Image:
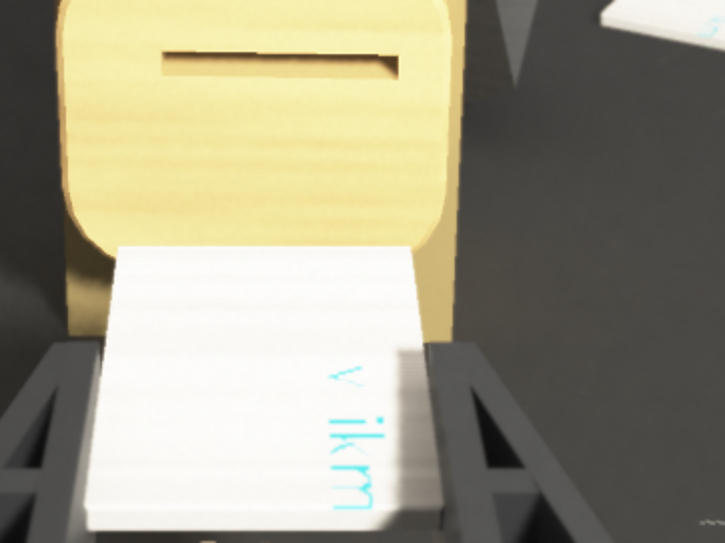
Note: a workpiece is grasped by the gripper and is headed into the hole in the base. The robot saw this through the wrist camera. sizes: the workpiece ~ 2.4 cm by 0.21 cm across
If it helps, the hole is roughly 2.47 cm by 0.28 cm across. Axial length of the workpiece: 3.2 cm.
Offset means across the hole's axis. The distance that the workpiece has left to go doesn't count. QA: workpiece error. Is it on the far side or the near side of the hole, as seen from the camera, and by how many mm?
Near side, 1.2 mm

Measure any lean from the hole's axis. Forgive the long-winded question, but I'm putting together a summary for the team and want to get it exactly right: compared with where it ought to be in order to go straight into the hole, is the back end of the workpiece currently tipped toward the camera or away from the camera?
Away

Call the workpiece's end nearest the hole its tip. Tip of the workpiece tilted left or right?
Left
